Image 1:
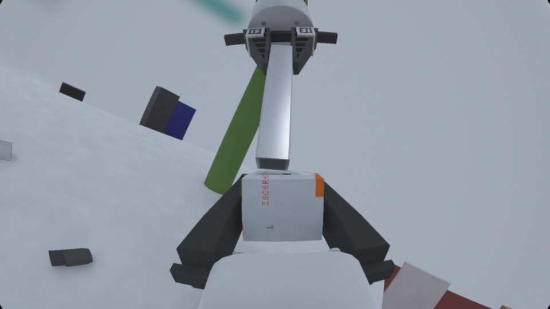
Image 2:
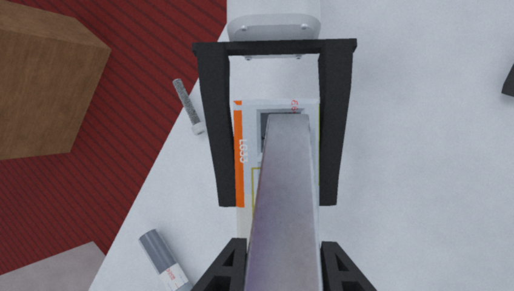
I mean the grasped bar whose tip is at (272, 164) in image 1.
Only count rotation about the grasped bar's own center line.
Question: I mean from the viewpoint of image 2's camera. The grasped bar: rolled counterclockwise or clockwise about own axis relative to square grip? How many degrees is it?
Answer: Counterclockwise, 3 degrees
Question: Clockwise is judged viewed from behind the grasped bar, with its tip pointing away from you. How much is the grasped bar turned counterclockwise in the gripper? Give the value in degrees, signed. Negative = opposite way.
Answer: +3
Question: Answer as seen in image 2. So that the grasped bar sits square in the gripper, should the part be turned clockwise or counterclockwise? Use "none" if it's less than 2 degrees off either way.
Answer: Clockwise
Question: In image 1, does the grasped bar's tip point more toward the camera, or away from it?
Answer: Toward
